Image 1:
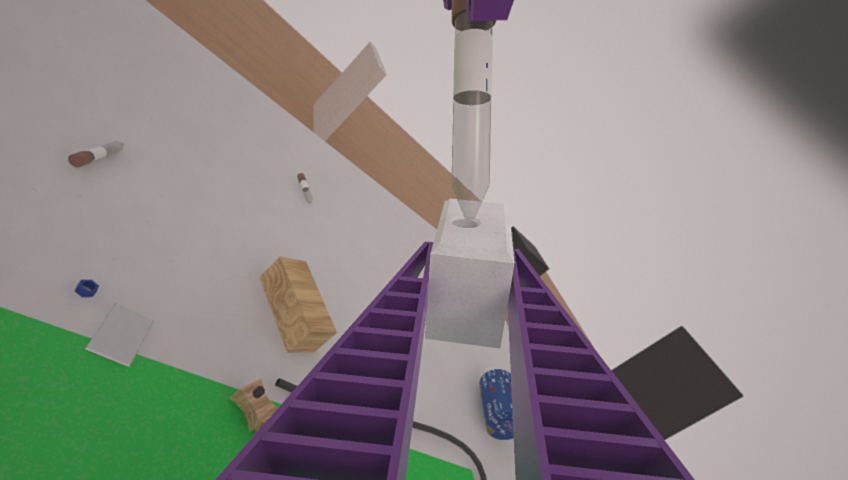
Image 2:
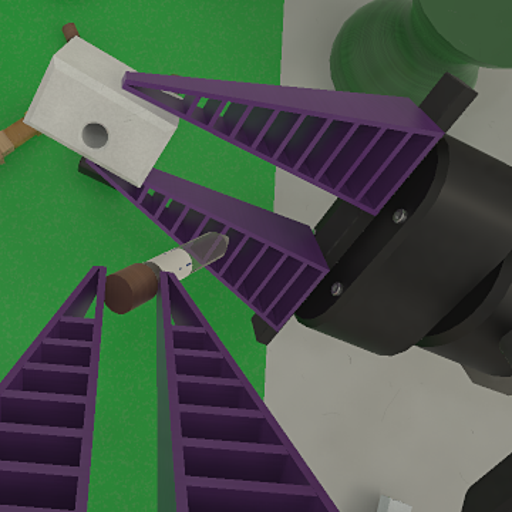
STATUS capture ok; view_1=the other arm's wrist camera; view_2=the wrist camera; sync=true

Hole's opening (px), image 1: [465, 221]
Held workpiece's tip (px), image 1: [469, 219]
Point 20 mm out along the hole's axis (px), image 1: [471, 163]
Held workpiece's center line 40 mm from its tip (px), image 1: [473, 35]
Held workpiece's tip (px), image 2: [226, 239]
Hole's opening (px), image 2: [94, 136]
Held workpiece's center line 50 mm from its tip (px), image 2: [125, 290]
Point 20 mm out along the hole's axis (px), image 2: [80, 159]
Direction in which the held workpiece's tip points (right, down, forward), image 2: [0.62, -0.26, 0.74]
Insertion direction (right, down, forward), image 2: [0.18, -0.50, 0.85]
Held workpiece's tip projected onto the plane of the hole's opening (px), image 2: [227, 207]
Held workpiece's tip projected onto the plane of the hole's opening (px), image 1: [460, 303]
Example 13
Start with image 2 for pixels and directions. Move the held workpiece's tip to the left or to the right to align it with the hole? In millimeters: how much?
Left, 47.4 mm
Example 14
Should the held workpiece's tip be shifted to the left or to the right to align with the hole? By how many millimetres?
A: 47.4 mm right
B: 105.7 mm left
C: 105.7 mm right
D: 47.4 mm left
D
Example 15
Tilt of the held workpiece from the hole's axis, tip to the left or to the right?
Right
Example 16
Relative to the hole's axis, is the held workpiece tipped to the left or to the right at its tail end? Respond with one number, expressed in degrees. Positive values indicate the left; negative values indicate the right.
+29.4
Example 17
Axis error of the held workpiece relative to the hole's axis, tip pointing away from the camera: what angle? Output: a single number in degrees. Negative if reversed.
+3.1
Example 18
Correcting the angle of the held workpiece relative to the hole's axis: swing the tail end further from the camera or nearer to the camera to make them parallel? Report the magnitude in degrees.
Further, 3.1°
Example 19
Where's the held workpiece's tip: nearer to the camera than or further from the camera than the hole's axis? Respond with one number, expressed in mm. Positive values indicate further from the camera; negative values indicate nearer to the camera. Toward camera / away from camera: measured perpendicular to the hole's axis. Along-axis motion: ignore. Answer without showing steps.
+11.8
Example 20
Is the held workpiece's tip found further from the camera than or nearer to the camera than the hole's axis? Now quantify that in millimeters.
Further, 11.8 mm
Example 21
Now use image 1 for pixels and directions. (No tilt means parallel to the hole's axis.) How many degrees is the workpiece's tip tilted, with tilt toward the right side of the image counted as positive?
4.8°
